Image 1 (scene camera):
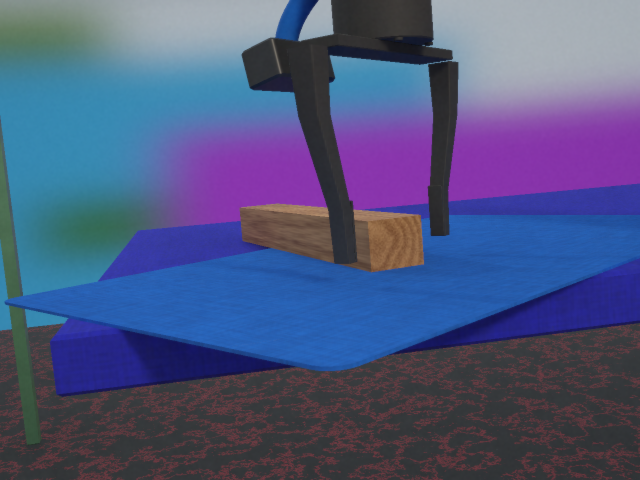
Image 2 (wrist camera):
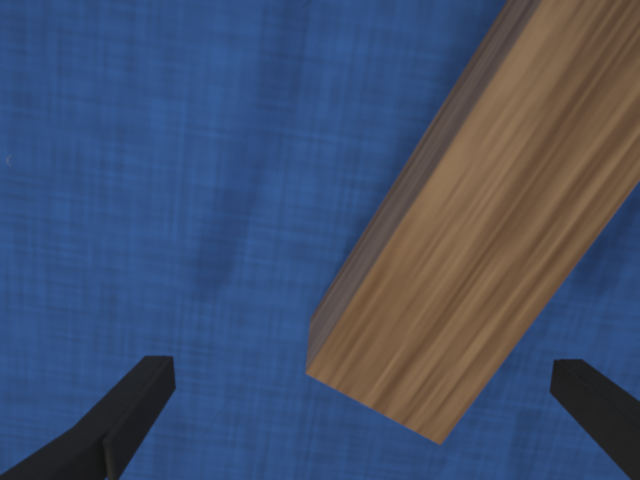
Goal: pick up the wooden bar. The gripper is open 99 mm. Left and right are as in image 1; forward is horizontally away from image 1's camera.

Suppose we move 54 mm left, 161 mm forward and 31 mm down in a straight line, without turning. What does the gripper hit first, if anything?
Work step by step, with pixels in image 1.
Path of the gripper's tip: (397, 247) to (311, 265)
Height above the table: 12 mm to -18 mm
After 70 mm, a finger hits the table at (389, 245).
Answer: The table
